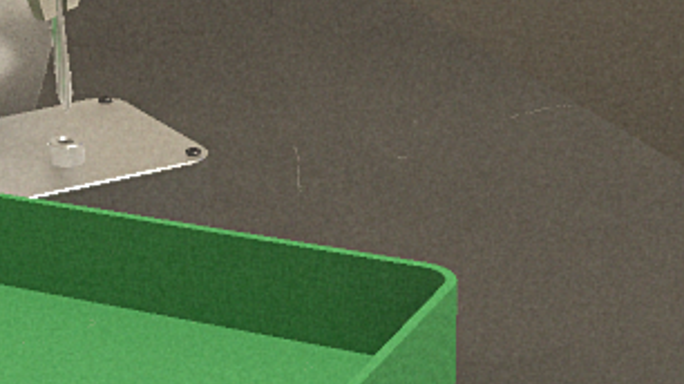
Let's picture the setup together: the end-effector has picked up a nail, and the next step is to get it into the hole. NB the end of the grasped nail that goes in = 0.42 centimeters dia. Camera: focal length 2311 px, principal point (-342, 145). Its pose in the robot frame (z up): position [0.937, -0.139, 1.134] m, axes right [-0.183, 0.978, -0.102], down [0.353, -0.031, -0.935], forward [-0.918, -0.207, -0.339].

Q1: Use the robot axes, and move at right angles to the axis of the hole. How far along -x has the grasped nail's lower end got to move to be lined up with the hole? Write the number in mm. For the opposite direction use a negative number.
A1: -4
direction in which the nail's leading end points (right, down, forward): [0.18, 0.90, 0.40]
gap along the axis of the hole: 7 mm
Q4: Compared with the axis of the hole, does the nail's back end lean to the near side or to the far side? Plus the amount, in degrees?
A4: near side, 4 degrees
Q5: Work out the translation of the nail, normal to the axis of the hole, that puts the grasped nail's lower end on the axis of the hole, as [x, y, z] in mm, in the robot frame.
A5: [4.1, -0.6, 0.0]
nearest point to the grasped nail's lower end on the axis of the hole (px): (65, 118)
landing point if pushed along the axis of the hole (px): (68, 135)
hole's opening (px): (66, 140)
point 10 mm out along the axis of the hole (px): (64, 108)
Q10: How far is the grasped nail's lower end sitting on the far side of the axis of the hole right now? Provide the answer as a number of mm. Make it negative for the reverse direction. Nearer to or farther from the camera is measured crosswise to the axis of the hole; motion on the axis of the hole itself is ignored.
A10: 4
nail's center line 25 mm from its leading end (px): (57, 34)
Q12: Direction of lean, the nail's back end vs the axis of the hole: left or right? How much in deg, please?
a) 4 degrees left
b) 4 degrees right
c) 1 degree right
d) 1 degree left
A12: a
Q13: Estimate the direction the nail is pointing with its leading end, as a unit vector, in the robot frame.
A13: [-0.08, 0.07, -0.99]
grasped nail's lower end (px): (67, 113)
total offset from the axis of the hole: 4 mm
